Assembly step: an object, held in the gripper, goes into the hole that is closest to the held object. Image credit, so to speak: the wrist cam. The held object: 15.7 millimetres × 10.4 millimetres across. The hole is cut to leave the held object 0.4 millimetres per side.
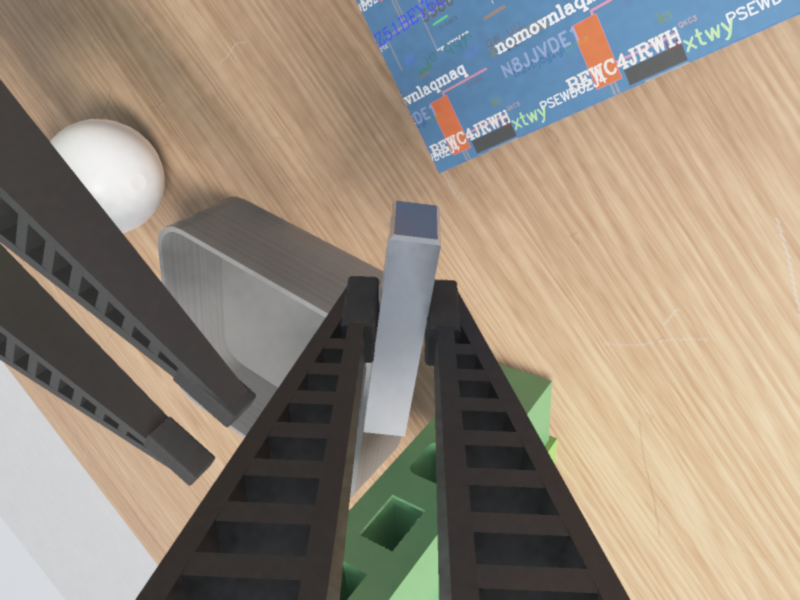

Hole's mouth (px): (392, 522)
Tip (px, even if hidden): (385, 413)
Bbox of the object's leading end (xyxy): [366, 392, 402, 435]
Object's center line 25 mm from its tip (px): (396, 341)
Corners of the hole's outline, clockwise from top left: (392, 496), (423, 510), (392, 550), (360, 533)
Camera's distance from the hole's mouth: 20.8 cm
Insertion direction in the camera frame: [0.07, 0.86, 0.51]
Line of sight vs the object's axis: 44°
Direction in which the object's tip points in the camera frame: [-0.12, 0.79, 0.60]
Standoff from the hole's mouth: 42 mm
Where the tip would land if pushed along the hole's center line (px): (396, 524)
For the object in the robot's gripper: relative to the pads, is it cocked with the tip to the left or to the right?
Left
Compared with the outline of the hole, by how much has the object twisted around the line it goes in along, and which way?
Anticlockwise, 33°.
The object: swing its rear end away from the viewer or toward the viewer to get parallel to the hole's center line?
Away
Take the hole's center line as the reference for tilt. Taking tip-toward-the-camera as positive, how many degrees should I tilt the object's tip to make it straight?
7 degrees
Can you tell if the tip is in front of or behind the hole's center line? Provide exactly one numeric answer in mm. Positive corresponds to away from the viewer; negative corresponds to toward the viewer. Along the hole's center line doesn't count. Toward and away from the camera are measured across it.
-1
